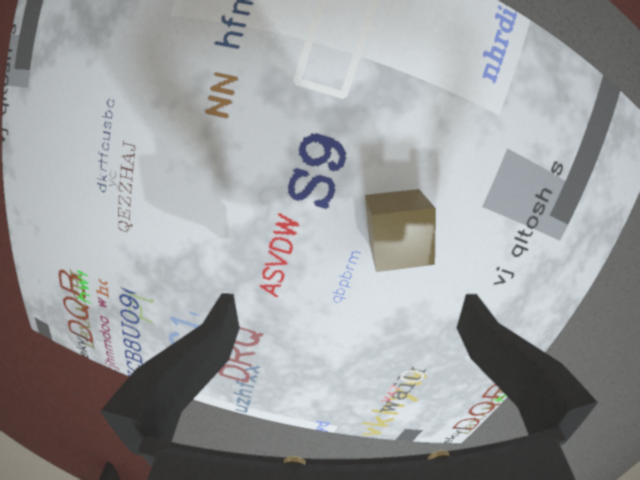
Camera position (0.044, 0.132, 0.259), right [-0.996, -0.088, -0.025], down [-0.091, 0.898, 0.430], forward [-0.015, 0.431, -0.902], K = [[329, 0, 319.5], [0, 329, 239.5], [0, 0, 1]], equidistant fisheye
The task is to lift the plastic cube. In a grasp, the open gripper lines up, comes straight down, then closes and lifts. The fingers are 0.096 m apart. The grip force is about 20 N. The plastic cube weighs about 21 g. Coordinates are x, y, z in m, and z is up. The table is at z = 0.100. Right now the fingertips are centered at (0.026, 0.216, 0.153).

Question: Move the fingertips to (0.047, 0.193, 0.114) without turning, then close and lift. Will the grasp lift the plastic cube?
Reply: No.

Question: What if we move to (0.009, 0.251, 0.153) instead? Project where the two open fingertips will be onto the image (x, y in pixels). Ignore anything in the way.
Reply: (275, 371) and (466, 367)

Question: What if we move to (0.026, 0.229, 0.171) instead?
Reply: (228, 363) and (464, 362)

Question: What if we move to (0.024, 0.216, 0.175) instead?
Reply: (227, 348) and (481, 346)

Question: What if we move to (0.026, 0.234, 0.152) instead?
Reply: (239, 342) and (448, 342)

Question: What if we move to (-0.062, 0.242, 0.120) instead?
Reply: (411, 324) and (547, 314)

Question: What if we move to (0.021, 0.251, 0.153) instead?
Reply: (252, 368) and (447, 366)

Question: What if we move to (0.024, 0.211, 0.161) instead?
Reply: (235, 316) and (474, 315)

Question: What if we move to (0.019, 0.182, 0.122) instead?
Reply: (266, 210) and (471, 213)
